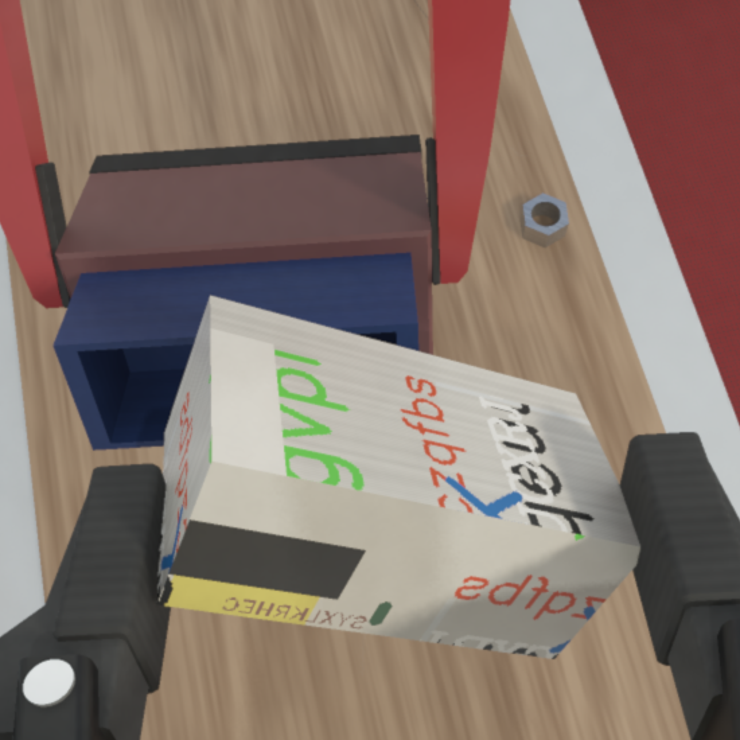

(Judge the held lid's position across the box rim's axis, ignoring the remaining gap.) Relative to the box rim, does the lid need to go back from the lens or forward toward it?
Back from the lens, 2.2 mm.
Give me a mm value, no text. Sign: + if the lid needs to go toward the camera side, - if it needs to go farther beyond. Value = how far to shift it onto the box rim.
-2.2
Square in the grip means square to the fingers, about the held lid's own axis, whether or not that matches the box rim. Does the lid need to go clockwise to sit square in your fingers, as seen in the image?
No
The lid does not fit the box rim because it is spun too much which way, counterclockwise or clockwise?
clockwise
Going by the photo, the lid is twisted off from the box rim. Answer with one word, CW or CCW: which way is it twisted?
CW
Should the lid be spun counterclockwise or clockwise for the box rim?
Counterclockwise
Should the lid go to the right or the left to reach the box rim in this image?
The left
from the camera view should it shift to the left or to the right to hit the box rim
to the left
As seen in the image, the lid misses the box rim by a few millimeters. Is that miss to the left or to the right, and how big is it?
To the right, 17.2 mm
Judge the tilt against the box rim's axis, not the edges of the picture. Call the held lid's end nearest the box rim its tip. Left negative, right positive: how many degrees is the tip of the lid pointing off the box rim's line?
-6°
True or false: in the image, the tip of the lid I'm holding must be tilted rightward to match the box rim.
True
